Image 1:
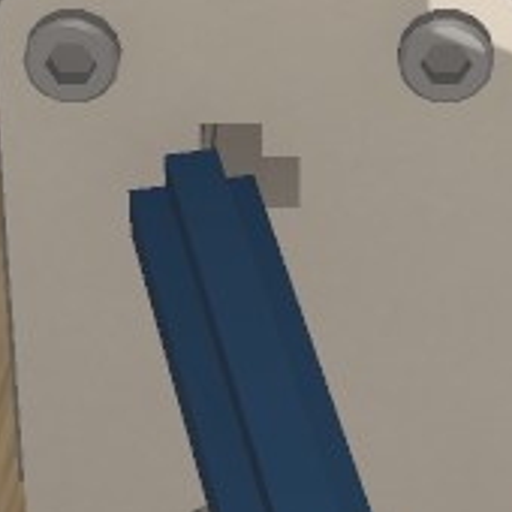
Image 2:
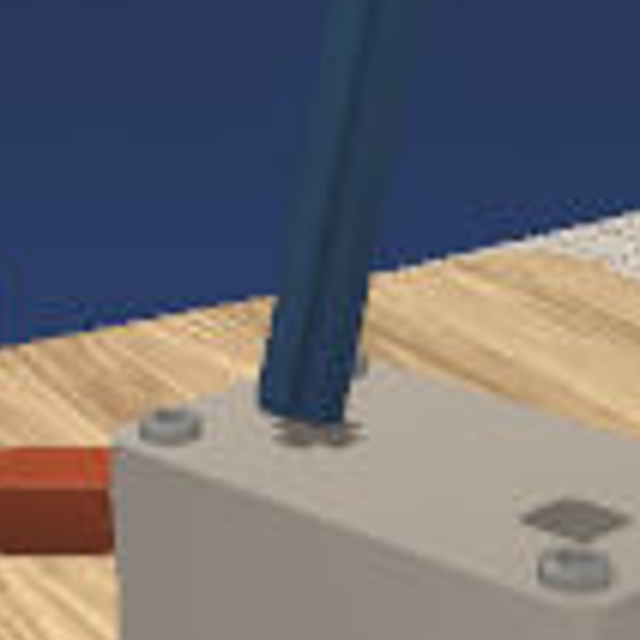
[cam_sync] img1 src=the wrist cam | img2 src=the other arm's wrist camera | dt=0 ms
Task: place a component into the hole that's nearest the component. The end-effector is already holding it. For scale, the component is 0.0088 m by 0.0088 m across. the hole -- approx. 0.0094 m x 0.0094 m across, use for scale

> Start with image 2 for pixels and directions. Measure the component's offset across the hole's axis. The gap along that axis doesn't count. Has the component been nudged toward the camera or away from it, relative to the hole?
Toward it
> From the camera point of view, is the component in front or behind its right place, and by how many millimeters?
In front, 1.9 mm
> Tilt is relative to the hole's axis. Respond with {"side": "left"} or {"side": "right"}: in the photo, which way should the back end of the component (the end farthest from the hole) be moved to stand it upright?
{"side": "left"}
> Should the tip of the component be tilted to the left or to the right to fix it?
The tip should be tilted to the right.
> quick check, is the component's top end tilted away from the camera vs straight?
yes
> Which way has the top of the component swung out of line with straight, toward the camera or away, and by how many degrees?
Away from the camera, 7.8°
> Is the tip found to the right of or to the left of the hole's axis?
Left
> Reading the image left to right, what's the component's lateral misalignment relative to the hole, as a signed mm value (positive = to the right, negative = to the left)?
-1.9 mm
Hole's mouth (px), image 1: (232, 182)
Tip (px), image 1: (191, 200)
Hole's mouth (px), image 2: (317, 432)
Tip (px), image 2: (298, 414)
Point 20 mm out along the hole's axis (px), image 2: (314, 246)
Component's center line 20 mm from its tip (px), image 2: (335, 224)
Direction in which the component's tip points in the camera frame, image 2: [-0.17, 0.98, 0.13]
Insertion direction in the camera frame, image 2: [0.06, 0.97, 0.23]
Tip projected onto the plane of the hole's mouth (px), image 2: (298, 439)
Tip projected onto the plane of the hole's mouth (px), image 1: (193, 180)
